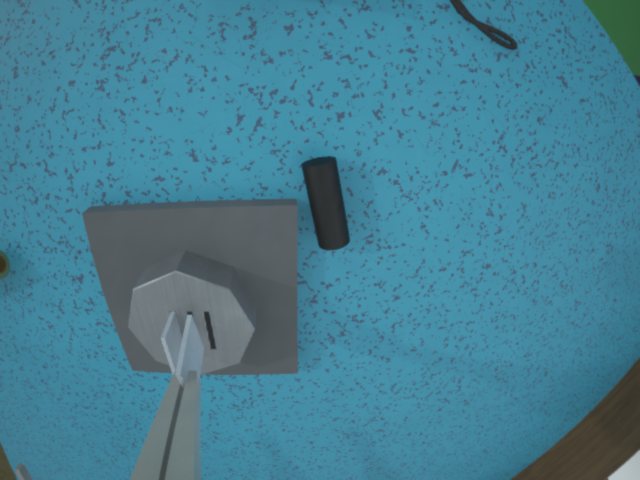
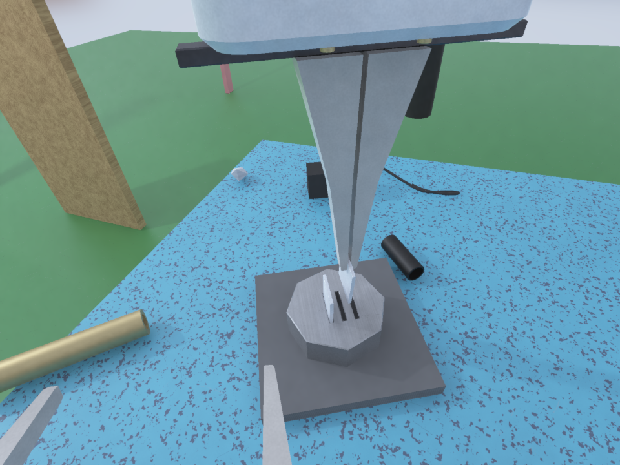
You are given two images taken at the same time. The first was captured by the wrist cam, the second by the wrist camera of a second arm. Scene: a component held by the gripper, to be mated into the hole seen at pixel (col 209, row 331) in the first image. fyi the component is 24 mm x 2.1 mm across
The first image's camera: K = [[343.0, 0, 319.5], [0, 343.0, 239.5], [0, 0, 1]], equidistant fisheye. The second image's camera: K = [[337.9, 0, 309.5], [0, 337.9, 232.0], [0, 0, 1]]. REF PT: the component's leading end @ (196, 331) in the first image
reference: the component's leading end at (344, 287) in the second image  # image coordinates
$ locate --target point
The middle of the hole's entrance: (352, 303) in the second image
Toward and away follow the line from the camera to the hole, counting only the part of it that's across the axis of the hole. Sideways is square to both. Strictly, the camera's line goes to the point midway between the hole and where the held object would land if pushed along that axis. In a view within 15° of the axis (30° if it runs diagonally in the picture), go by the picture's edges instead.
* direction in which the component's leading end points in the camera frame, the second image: [0.01, 0.64, 0.77]
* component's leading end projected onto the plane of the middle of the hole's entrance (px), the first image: (199, 320)
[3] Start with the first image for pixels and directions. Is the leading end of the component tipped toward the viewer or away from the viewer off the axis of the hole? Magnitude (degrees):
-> toward, 9°
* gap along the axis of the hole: 8.7 mm
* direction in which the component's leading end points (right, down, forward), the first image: [-0.11, -0.58, 0.81]
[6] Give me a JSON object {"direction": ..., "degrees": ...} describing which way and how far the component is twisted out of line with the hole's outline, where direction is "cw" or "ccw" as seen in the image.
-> {"direction": "ccw", "degrees": 3}
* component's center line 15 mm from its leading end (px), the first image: (191, 357)
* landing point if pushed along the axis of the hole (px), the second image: (344, 295)
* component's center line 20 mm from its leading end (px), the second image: (346, 271)
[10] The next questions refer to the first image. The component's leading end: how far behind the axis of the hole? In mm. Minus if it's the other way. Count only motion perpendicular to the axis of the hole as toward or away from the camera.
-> -5.4
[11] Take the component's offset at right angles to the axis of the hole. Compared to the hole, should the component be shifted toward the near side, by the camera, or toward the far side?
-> Toward the far side, 5.4 mm.
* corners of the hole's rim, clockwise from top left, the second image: (346, 289), (350, 289), (359, 318), (355, 318)
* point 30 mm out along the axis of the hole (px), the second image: (355, 273)
